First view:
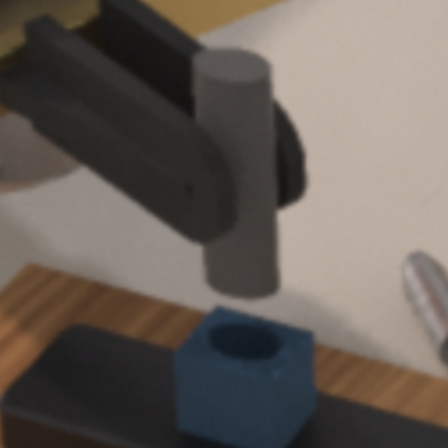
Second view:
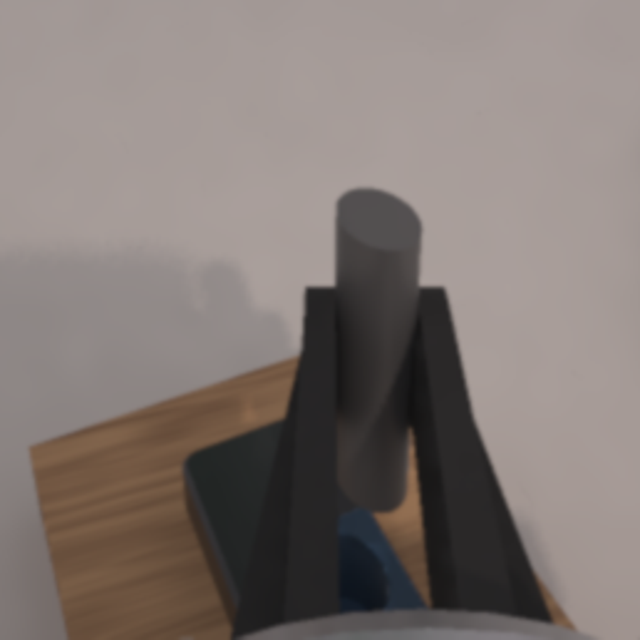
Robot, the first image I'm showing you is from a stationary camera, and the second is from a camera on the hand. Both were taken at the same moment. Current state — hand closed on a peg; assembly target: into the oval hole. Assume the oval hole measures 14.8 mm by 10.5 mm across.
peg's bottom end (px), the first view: (242, 281)
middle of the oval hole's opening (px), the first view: (244, 340)
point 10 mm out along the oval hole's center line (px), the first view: (242, 295)
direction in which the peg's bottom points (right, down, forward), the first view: [-0.03, 0.85, 0.53]
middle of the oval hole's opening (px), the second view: (350, 575)
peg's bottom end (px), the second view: (369, 473)
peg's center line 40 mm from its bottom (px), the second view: (377, 254)
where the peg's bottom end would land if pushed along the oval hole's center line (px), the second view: (367, 549)
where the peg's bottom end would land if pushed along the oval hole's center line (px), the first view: (245, 357)

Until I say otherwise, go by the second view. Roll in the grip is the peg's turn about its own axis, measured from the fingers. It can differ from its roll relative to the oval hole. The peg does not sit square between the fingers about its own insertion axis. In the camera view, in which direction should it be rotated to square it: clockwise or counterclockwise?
Clockwise

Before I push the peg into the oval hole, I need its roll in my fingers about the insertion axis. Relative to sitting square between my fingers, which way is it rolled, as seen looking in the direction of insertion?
Counterclockwise

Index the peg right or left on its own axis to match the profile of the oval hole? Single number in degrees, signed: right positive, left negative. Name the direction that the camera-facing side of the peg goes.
0.0

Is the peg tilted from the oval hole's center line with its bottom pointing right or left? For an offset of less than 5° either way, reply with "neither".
neither

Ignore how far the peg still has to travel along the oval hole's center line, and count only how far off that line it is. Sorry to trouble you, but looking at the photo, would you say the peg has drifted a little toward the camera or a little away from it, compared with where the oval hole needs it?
away

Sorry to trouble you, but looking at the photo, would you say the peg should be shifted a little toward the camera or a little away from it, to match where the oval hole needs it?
toward

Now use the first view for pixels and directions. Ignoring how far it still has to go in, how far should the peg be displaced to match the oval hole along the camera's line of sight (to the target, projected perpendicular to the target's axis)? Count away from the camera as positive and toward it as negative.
+5.0 mm

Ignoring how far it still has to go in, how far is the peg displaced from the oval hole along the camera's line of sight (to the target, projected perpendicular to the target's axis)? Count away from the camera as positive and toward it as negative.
-5.0 mm
